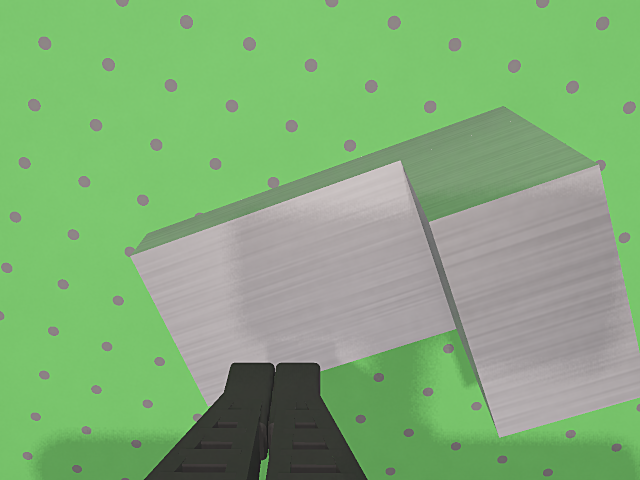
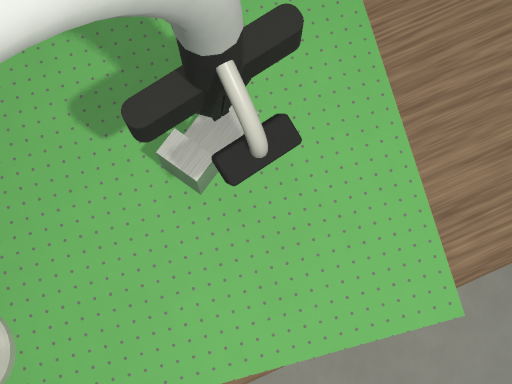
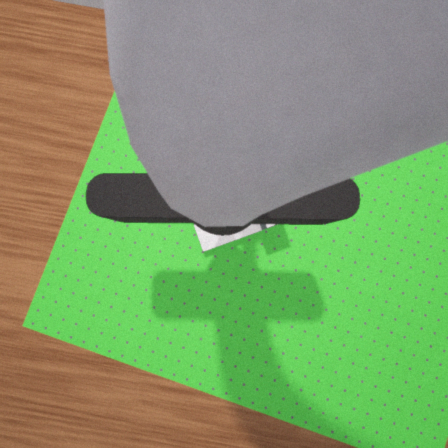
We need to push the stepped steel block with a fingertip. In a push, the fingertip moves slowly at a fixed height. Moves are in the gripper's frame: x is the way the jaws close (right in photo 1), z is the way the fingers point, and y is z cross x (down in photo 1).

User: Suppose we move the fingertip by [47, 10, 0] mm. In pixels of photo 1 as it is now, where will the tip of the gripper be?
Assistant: [518, 421]

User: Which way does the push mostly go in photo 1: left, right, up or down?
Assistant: right

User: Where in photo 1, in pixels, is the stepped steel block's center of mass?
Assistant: [412, 263]

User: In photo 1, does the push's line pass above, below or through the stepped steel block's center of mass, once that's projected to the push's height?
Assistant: Below it

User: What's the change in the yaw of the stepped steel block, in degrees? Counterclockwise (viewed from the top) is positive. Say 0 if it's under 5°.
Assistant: 16
